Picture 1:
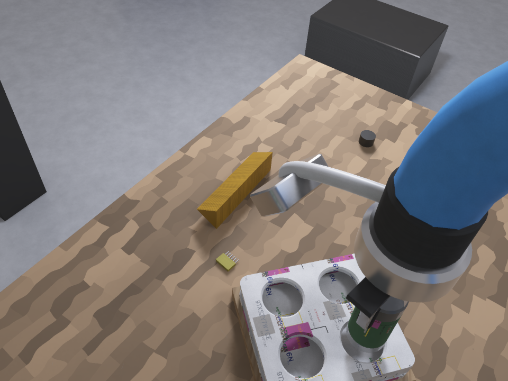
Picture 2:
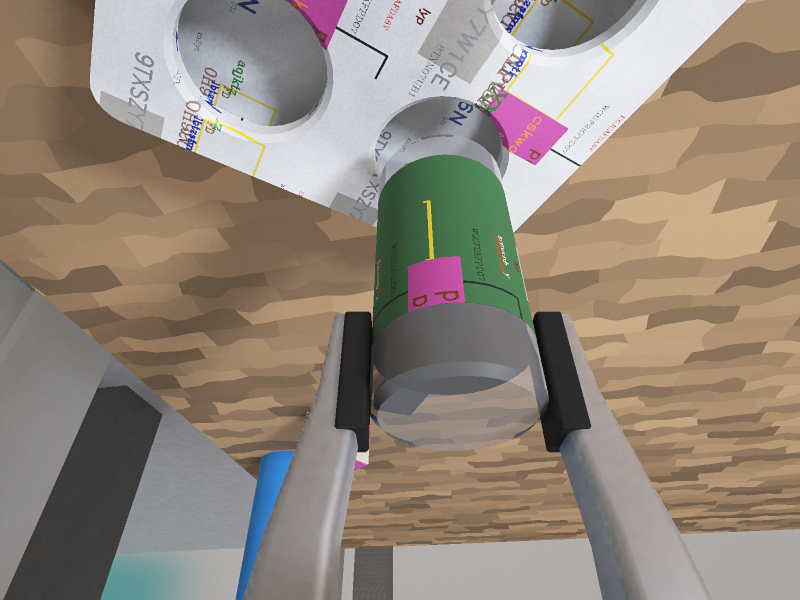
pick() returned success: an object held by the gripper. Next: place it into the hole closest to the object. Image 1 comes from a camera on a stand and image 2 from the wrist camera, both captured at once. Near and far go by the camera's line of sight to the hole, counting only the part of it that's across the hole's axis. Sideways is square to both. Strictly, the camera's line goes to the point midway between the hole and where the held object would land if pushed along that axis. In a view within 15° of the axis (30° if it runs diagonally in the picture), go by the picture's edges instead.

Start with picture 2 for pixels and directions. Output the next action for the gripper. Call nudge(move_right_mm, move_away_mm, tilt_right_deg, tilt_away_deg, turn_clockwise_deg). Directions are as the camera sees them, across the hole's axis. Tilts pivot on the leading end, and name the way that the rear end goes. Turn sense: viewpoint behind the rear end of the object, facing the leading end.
nudge(0.3, 0.5, 0, 0, 0)
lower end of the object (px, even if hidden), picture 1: x=365, y=334
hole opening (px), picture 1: x=363, y=340
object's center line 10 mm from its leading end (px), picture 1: x=367, y=329
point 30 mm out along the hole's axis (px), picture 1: x=370, y=326
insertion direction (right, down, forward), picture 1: [-0.05, 0.67, 0.74]
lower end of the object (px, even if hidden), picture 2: x=439, y=185
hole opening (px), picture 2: x=438, y=163
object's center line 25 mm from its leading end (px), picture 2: x=443, y=236
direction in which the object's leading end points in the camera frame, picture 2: [0.00, -0.77, 0.64]
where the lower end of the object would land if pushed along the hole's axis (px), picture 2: x=437, y=162
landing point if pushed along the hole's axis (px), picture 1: x=362, y=339
